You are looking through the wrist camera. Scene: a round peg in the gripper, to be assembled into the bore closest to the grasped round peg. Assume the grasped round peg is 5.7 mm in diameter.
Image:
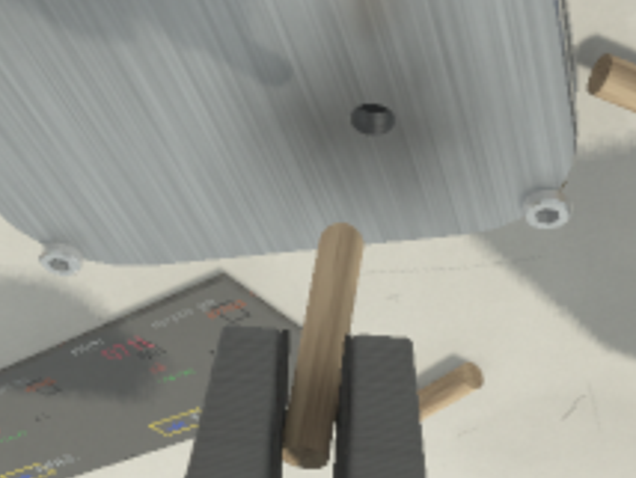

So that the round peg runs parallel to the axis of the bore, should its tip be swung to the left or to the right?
Left
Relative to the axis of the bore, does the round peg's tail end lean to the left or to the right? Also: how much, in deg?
3° left
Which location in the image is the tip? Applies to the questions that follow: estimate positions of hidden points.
(344, 227)
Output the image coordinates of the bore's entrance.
(372, 119)
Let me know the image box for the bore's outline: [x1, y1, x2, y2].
[349, 103, 395, 135]
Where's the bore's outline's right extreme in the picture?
(395, 122)
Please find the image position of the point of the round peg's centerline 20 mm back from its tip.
(320, 362)
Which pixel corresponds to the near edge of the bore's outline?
(374, 103)
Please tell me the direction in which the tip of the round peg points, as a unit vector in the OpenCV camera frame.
[0.15, -0.88, 0.45]
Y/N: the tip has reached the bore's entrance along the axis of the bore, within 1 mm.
No
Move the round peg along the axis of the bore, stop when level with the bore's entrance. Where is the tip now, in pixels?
(355, 122)
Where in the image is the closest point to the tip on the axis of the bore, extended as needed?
(362, 225)
